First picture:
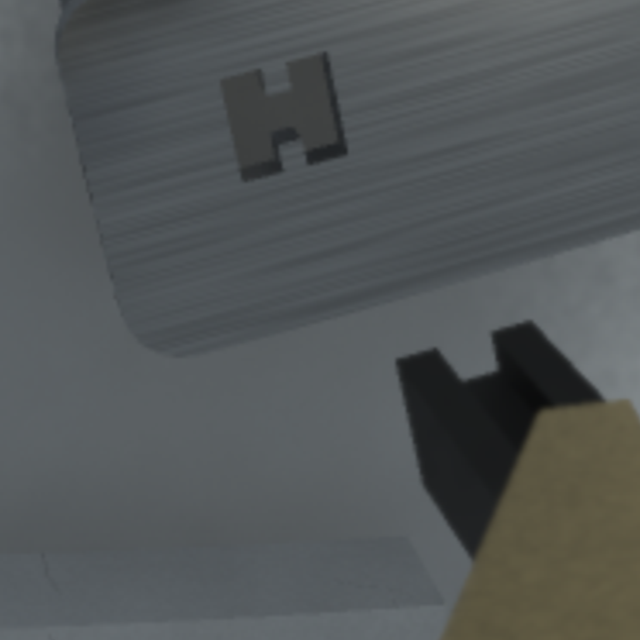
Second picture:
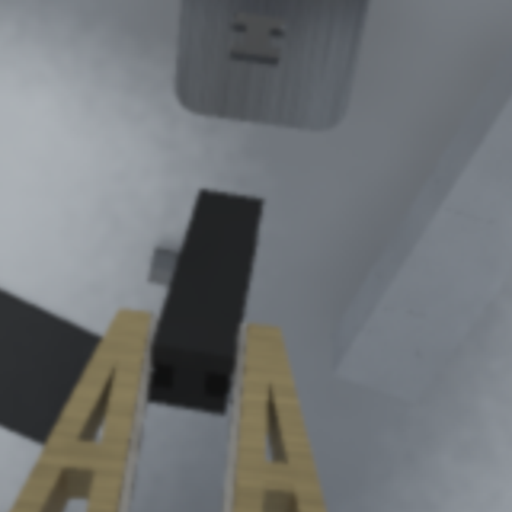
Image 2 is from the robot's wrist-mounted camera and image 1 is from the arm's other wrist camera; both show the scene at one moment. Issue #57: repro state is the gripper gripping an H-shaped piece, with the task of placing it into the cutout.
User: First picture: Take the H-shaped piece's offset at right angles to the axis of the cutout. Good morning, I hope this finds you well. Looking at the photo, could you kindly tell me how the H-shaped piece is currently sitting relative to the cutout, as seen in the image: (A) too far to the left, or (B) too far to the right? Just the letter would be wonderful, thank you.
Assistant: A
